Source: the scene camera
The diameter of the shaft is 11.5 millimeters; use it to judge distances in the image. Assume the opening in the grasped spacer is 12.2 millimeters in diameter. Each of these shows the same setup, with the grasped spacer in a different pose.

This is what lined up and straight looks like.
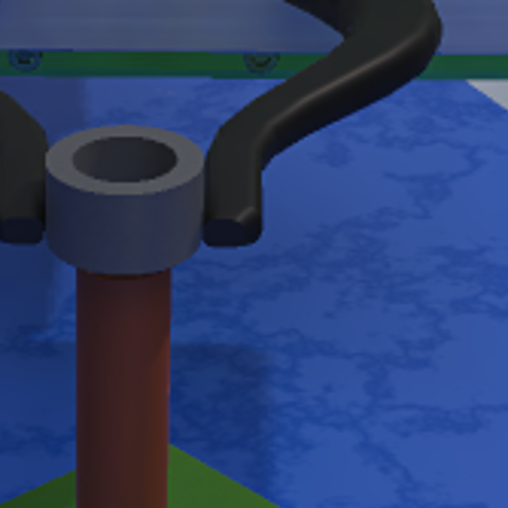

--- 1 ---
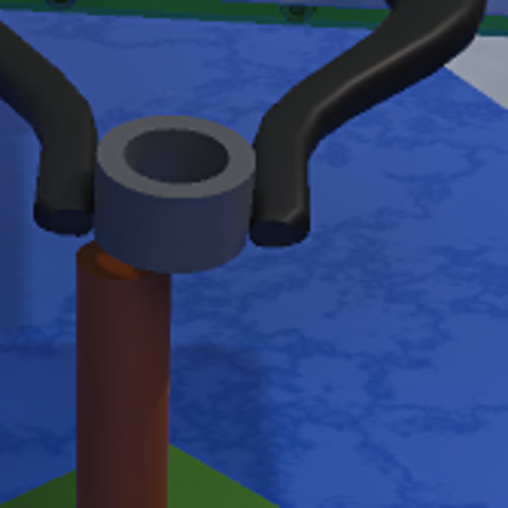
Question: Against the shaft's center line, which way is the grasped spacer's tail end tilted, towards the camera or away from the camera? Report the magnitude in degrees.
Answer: 5 degrees towards
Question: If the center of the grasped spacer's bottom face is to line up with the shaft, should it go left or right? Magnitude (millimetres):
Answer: 5.4 mm left
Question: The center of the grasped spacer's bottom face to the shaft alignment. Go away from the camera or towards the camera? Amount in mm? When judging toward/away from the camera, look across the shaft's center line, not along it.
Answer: 1.1 mm towards
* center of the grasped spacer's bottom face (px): x=170, y=232

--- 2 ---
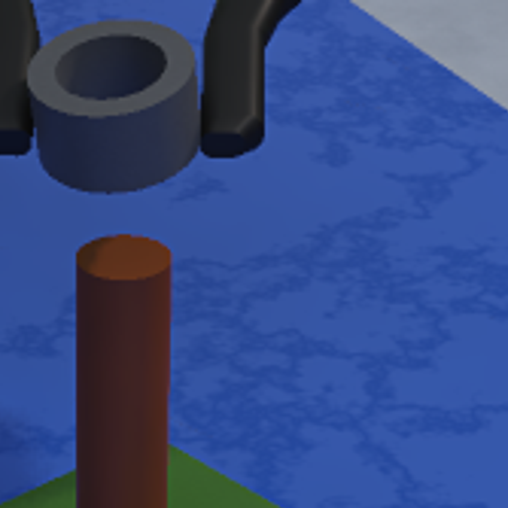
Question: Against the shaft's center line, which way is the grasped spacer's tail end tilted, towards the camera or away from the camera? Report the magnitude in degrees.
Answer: 10 degrees towards
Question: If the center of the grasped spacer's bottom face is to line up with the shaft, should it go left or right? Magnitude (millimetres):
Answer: 0.5 mm right
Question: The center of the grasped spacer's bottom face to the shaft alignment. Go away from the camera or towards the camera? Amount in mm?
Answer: 8.4 mm away
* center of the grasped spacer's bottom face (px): x=120, y=145

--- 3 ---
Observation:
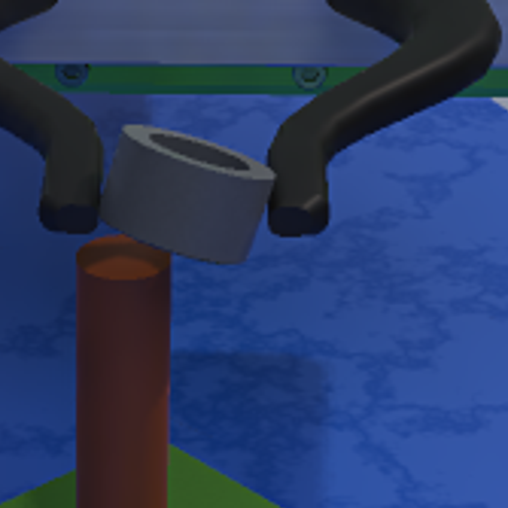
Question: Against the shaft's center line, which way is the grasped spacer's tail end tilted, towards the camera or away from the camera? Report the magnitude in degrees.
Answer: 15 degrees away
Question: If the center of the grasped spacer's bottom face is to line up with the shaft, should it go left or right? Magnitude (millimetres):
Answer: 5.6 mm left
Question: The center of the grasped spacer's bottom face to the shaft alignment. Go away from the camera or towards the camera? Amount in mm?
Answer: 3.8 mm away
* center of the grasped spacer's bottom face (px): x=171, y=237
